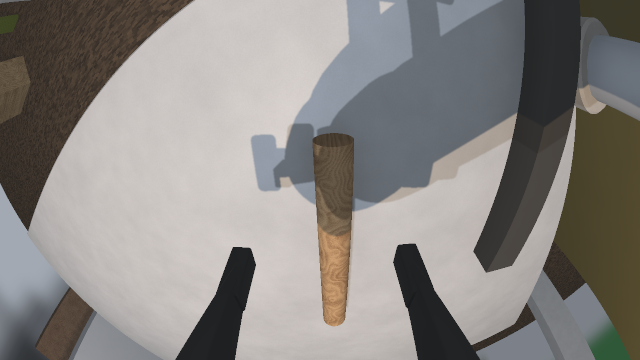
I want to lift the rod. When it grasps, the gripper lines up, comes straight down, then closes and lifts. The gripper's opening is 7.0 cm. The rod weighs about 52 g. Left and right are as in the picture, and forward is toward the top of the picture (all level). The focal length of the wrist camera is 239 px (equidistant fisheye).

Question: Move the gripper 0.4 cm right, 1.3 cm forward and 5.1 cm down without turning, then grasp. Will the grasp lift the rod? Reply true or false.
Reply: true

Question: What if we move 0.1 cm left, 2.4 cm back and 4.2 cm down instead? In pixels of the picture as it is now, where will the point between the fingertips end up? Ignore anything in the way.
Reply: [321, 235]

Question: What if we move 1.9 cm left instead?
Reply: [285, 257]

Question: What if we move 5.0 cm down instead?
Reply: [323, 200]

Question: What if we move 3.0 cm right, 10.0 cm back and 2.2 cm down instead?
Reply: [358, 314]

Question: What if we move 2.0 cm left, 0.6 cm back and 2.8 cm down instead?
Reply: [289, 228]

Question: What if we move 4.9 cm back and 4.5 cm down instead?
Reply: [322, 257]

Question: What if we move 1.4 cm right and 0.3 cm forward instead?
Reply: [353, 252]

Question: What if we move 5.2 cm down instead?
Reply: [323, 198]
